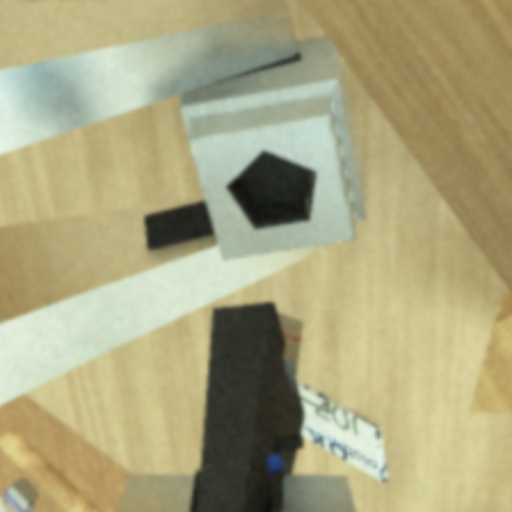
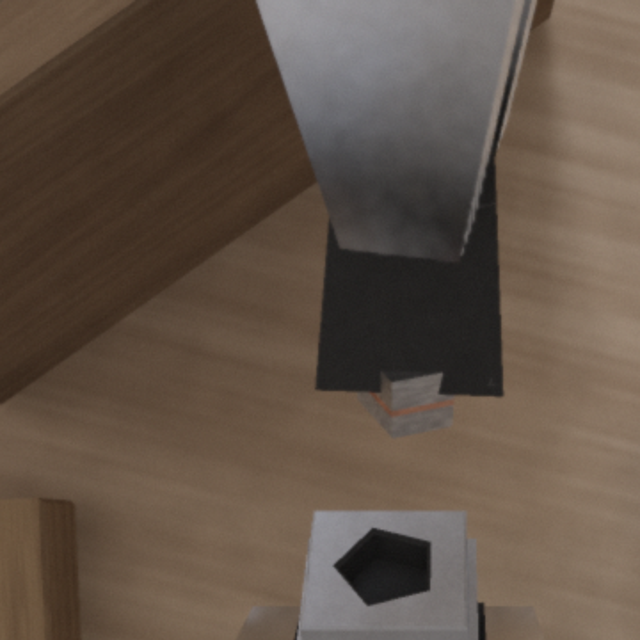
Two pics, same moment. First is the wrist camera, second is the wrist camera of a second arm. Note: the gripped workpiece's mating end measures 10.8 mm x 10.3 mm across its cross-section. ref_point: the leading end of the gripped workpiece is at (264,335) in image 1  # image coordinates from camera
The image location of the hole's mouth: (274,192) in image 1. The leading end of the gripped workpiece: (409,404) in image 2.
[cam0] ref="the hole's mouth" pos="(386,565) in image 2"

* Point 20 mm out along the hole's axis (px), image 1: (270,271)
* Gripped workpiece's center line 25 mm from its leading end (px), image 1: (243,476)
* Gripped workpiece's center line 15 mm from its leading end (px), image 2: (412,295)
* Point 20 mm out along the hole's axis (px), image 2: (379,453)
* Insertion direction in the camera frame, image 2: [0.00, 0.67, 0.74]
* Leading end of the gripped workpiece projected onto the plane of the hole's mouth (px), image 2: (416,573)
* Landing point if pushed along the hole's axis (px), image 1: (270,215)

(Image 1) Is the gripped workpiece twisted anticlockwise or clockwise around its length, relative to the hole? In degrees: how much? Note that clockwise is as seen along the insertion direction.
0°

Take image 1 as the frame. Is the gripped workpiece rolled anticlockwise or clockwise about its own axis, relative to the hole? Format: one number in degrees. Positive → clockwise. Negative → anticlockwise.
0

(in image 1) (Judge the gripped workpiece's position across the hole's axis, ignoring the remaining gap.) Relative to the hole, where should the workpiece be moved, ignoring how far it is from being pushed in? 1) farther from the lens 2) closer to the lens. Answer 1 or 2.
2

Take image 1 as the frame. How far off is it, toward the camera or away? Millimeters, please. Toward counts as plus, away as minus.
-4 mm

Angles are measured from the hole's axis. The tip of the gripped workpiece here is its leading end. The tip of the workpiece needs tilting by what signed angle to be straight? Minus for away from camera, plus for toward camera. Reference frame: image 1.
-4°

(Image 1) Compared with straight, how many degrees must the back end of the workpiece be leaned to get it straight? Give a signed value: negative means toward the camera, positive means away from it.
-4°

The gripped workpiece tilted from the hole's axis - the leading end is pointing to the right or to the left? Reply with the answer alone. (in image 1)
Right

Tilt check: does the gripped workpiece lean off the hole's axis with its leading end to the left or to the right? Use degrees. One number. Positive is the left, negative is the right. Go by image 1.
-4
